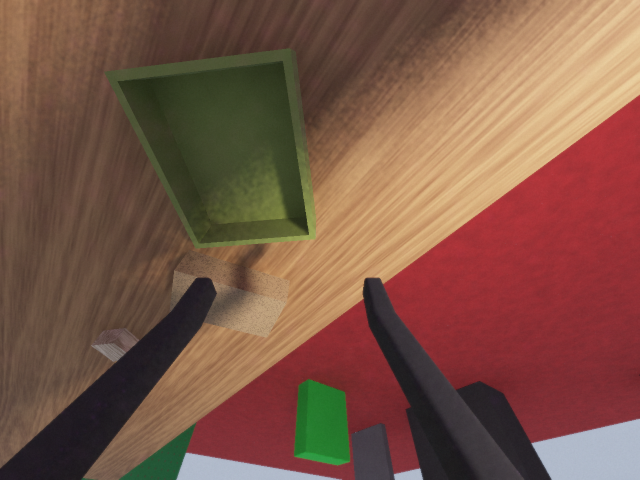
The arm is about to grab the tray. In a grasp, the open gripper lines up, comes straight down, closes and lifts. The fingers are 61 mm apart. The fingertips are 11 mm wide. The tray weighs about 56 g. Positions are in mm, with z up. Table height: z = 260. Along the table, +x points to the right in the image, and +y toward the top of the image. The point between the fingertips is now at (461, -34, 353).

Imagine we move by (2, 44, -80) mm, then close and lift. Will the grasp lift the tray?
Yes

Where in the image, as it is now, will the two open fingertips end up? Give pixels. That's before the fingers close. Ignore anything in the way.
(247, 128) and (354, 128)

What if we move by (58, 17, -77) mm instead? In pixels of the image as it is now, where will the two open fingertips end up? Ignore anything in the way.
(343, 177) and (441, 176)

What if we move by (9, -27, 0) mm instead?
(248, 326) and (376, 326)

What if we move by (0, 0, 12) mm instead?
(202, 310) and (367, 310)

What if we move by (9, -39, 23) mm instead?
(240, 389) and (382, 389)

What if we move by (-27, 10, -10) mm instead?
(152, 251) and (297, 251)

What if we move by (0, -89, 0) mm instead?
(251, 383) and (348, 384)

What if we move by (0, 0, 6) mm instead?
(208, 298) and (365, 298)

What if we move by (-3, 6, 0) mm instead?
(203, 277) and (357, 276)
